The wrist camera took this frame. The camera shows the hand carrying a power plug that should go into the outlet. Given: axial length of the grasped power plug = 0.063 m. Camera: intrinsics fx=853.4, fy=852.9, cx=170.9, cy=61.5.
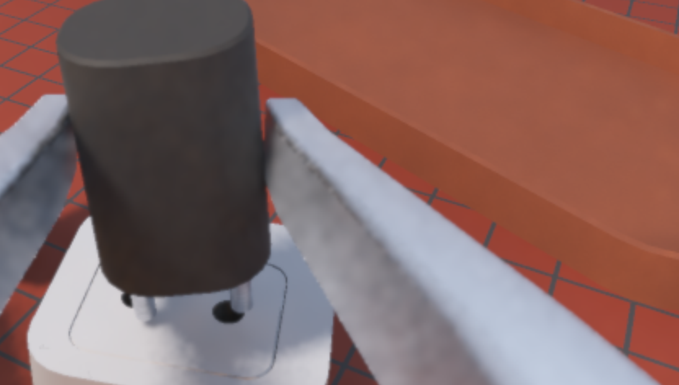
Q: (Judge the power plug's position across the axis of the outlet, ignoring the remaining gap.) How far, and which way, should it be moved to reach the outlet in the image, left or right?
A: 2.4 mm left
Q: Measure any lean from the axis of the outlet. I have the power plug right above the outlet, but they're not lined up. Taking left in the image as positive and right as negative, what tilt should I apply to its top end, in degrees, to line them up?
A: -6°
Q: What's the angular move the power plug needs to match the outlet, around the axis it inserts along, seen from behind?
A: 13 degrees clockwise
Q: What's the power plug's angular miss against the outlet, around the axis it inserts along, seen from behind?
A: 13 degrees counterclockwise
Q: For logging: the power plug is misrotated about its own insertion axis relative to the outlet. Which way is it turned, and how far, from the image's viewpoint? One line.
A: counterclockwise 13 degrees
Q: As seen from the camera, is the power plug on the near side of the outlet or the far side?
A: near
